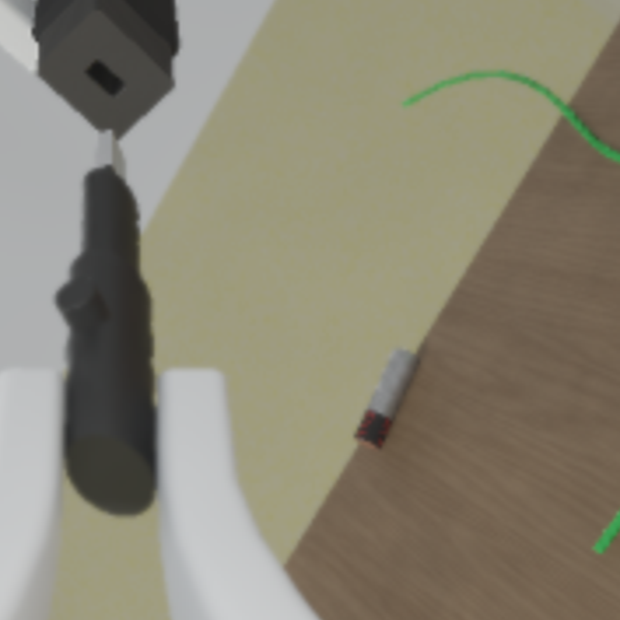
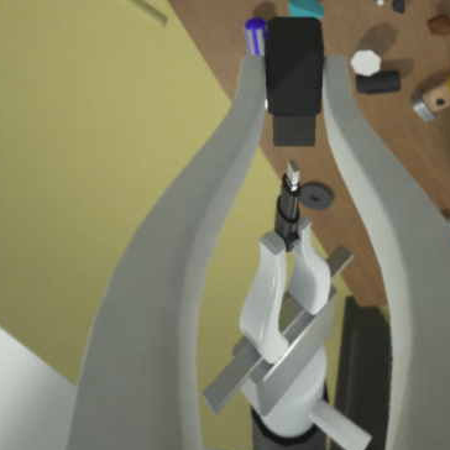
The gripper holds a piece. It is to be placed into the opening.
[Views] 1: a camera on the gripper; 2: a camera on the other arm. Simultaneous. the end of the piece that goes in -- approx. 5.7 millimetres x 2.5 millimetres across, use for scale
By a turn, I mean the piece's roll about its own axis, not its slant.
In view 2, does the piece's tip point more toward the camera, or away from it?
Toward
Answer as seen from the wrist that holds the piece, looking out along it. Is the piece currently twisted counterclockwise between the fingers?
Yes
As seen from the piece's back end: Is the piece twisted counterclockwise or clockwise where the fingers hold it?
Counterclockwise
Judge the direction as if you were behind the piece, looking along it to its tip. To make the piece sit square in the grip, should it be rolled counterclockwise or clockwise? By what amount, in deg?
Clockwise, 22°
